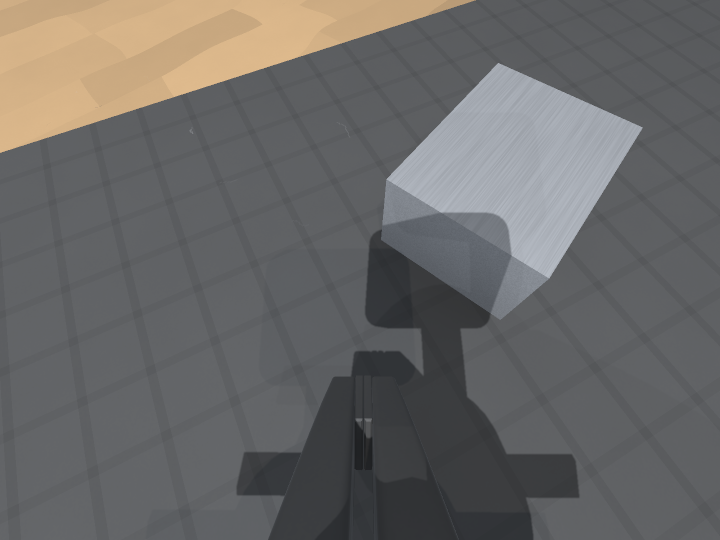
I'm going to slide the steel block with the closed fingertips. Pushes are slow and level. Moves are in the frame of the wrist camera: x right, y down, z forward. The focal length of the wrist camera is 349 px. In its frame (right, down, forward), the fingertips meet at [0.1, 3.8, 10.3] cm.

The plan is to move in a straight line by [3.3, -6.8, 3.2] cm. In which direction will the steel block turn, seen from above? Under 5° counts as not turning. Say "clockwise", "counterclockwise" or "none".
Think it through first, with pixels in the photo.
The push goes from [363, 397] to [447, 190].
In the photo, it goes mostly up.
The center of mass is at [499, 189]. Projected to the push's height, it's at [504, 179].
The push's line passes left of the center of mass.
Pushing up, left of the center of mass, turns it clockwise.
Answer: clockwise

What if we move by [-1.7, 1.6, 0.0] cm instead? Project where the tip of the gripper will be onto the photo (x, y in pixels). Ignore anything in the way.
[304, 452]

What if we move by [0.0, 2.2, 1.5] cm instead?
[361, 447]

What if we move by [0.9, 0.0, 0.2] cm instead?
[391, 395]
